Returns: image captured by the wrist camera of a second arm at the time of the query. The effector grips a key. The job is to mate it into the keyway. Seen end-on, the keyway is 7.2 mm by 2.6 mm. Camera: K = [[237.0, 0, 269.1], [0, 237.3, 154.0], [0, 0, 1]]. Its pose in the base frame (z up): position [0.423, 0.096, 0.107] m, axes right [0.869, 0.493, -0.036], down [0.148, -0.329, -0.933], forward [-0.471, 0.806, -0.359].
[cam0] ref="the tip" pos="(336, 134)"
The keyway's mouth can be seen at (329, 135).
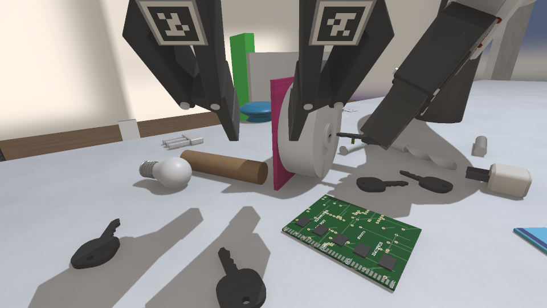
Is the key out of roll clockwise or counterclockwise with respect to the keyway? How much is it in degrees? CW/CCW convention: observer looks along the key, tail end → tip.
Can't tell exactly from this view: somewhere between 8° clockwise and 52° counterclockwise. I'd look again from closer, or from another side.
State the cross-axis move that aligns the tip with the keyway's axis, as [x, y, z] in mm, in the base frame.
[0.0, 0.1, -2.1]
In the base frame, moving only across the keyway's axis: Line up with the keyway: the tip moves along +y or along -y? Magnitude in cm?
Hard to tell from this view: probably between 0.40 cm -y and 0.60 cm +y. A closer look or another angle would help.
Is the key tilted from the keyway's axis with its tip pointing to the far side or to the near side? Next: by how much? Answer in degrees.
Hard to tell from this view: somewhere between 12° to the near side and 18° to the far side. I'd look again from closer, or from another side.
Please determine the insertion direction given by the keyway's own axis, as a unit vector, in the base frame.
[-1.00, 0.00, 0.00]
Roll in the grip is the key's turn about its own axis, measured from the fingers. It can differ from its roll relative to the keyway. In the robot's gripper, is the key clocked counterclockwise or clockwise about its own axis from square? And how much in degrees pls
Unclear from this view: probably between 1° clockwise and 59° counterclockwise. A closer look or another angle would help.
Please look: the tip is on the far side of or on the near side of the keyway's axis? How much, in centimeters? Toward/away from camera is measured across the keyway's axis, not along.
Unclear from this view: somewhere between 1.10 cm to the near side and 0.40 cm to the far side. I'd look again from closer, or from another side.
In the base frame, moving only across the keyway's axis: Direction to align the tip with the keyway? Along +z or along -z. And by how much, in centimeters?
0.21 cm -z
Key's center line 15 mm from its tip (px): (354, 136)
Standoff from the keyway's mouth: 0.61 cm
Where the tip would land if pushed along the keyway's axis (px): (330, 133)
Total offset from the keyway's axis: 0.21 cm
